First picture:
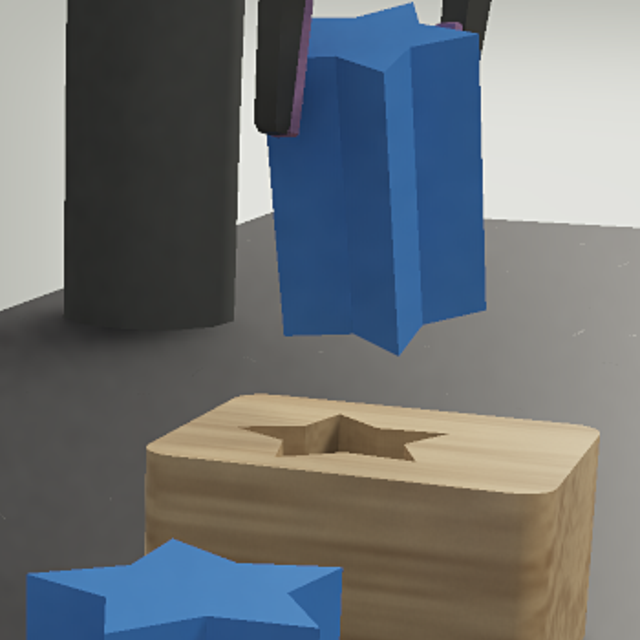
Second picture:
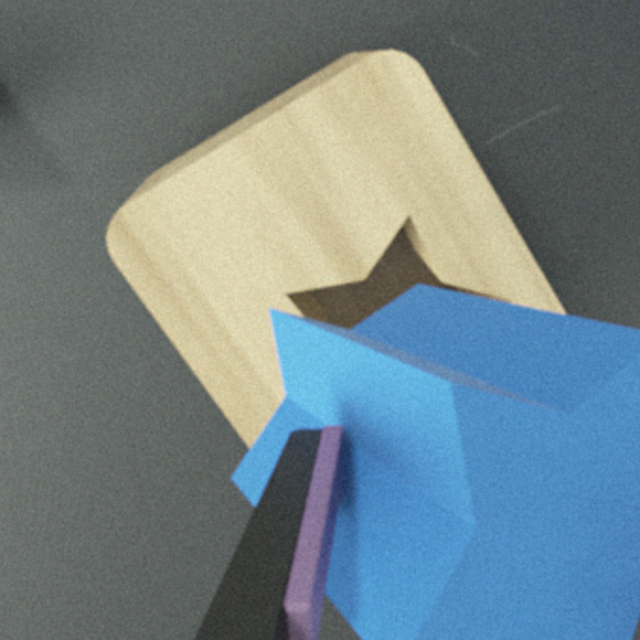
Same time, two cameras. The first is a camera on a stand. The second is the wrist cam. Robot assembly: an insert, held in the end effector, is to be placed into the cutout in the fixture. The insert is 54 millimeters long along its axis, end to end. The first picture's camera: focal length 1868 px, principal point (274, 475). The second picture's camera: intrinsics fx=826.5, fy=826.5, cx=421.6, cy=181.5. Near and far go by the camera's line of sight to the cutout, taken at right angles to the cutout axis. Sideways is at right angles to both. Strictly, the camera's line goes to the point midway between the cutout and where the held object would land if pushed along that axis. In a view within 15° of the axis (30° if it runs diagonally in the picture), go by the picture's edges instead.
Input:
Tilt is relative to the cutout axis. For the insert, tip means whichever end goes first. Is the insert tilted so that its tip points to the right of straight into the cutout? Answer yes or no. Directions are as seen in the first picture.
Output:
yes
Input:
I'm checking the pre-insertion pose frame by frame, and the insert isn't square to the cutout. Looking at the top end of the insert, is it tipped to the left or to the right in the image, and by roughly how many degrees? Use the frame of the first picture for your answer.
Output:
To the left, about 5°
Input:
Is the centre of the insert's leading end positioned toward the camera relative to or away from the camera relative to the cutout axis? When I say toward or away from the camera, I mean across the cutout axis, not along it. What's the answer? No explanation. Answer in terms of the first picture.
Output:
away
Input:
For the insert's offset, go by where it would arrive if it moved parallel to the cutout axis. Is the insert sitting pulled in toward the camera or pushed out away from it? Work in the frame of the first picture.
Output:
Pushed out away from the camera, 9 mm.
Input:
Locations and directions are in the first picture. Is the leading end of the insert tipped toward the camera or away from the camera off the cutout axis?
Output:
away
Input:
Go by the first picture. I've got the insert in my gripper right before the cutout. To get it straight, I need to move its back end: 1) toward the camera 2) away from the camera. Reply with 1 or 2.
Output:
2
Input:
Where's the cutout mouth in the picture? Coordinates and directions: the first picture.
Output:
(342, 437)
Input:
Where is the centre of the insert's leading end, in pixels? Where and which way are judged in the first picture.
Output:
(379, 309)
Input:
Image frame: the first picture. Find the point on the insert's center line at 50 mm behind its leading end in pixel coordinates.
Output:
(365, 56)
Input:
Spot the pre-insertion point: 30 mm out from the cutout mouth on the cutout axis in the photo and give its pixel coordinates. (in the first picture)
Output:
(349, 281)
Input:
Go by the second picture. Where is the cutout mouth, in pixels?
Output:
(399, 333)
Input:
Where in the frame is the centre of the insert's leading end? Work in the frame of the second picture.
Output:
(356, 404)
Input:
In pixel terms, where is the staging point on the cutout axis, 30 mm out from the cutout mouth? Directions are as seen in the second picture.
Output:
(433, 400)
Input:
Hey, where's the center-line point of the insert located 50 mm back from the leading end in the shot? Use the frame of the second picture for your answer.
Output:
(554, 520)
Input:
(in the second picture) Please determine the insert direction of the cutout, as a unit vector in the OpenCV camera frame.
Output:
[-0.19, -0.14, 0.97]
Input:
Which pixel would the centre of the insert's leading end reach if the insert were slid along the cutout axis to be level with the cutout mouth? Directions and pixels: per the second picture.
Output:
(340, 350)
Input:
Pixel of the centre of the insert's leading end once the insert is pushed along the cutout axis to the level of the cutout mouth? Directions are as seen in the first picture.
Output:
(374, 429)
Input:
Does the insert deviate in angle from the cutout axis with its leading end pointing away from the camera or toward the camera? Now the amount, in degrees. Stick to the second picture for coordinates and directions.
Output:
away, 3°
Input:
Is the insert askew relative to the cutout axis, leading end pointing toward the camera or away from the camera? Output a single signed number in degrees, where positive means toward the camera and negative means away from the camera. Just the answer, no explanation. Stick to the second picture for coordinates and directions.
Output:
-3
